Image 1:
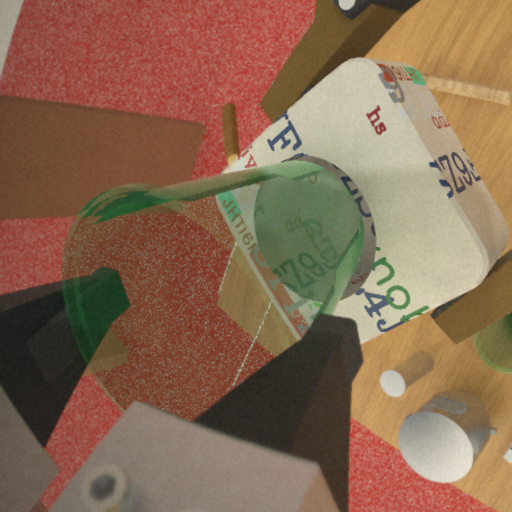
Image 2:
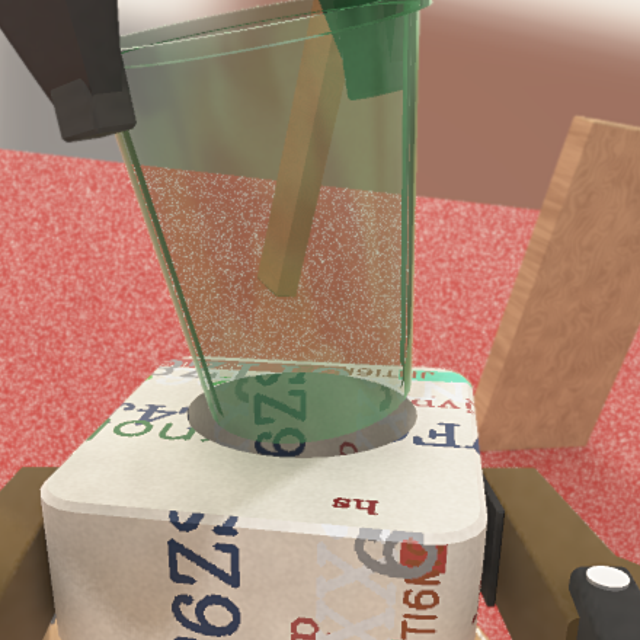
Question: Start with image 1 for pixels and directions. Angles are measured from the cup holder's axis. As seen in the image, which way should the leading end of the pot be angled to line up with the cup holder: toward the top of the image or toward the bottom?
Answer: bottom

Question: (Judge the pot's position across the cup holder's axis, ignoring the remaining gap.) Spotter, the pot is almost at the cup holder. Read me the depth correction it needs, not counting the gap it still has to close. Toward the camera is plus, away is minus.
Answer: -1.2 mm

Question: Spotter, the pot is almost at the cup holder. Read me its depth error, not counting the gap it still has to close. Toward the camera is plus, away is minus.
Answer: +1.2 mm

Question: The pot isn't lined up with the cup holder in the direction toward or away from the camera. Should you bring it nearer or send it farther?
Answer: Farther

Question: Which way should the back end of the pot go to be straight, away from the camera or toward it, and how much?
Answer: Away from the camera, 10 degrees.

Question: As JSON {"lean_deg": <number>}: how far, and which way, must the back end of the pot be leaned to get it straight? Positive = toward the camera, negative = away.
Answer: {"lean_deg": -10}

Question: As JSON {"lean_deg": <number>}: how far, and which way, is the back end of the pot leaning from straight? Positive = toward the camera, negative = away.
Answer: {"lean_deg": 10}

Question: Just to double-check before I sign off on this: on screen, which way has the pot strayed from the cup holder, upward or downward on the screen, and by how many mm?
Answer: Upward, 1.7 mm

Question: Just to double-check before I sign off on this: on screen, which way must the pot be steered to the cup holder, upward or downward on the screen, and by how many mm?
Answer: Downward, 1.7 mm
